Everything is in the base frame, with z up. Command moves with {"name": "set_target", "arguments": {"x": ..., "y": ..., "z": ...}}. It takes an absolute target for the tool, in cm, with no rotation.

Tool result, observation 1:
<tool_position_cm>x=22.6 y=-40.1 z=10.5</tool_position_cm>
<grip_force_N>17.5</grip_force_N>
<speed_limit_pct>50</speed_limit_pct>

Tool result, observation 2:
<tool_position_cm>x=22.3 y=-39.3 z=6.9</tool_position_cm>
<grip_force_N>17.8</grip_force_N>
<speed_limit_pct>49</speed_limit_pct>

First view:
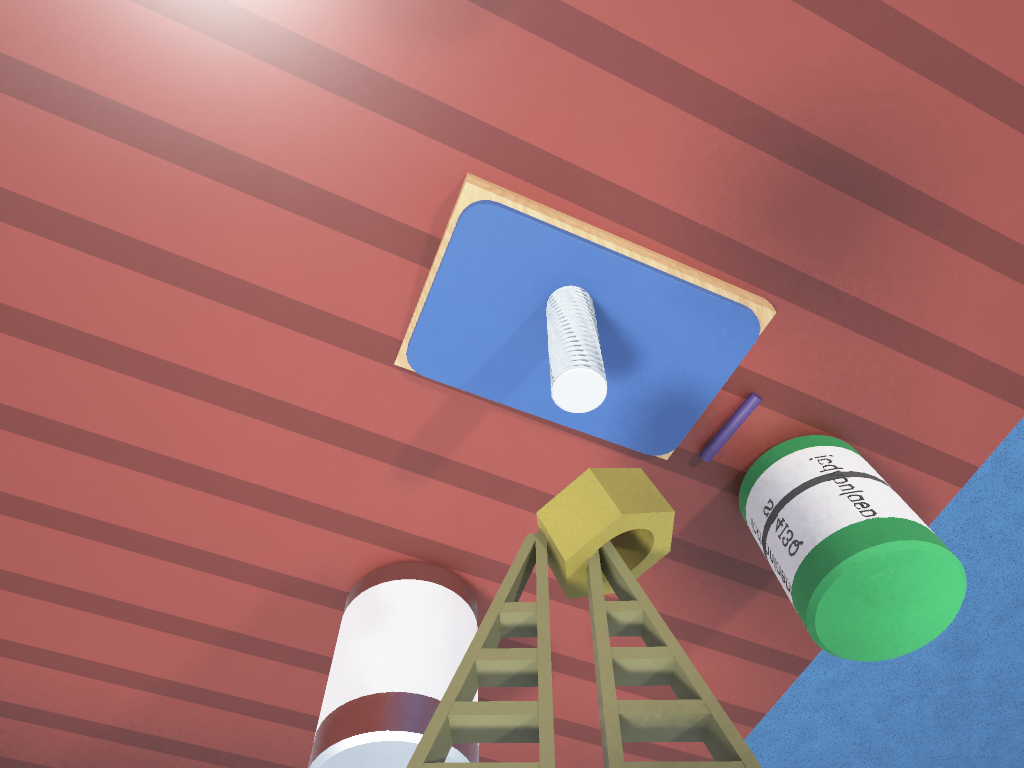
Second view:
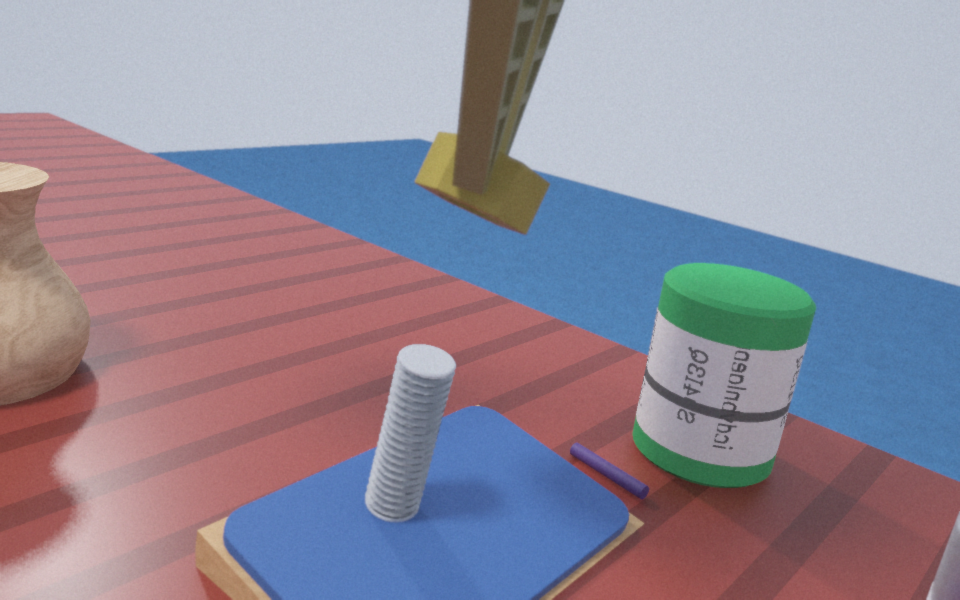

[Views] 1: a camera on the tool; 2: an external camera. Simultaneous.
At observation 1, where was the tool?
x=22.6 y=-40.1 z=10.5
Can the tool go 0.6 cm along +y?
{"name": "set_target", "arguments": {"x": 22.3, "y": -38.7, "z": 6.9}}
